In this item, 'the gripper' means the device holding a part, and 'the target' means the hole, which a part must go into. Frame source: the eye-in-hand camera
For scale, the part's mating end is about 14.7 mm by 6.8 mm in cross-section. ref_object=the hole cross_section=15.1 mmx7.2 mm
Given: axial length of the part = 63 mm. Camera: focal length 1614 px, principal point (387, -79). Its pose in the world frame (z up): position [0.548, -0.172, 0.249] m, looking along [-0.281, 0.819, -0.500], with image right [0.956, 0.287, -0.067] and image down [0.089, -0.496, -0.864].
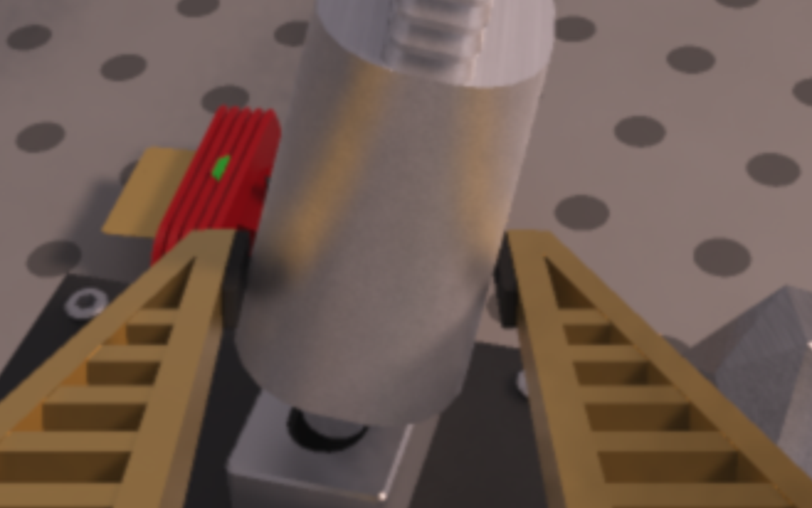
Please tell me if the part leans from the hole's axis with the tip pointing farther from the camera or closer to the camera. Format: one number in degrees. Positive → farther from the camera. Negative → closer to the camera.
6

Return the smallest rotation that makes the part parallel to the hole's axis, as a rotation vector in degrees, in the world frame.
[0, -15, 0]

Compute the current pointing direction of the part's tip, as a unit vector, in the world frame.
[-0.26, 0.00, -0.97]

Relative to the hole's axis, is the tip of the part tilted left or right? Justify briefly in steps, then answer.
Tip at (340, 382)
30 mm back along its center line: (394, 170)
If it were straight, that would be at (314, 151)
The difference has a component of 77.2 px right
At about 10.74 px/mm, that's 77.2 / 10.74 = 7.2 mm
Its rear end leans asin(7.2 / 30) = 14° that way, so its tip points left
=> Left

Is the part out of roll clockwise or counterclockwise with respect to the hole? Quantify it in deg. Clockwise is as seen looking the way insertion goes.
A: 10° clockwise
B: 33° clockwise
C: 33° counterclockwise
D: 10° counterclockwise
D

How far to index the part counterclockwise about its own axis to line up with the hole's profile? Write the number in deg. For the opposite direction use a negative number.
-10

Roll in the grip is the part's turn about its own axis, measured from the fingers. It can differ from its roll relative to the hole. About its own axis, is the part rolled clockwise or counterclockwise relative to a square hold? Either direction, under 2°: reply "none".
Clockwise

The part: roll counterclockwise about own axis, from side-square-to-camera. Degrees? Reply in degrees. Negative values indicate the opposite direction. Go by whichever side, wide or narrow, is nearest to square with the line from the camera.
3

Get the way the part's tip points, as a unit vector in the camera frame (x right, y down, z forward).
[-0.18, 0.81, 0.55]

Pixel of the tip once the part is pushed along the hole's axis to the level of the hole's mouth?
(341, 392)
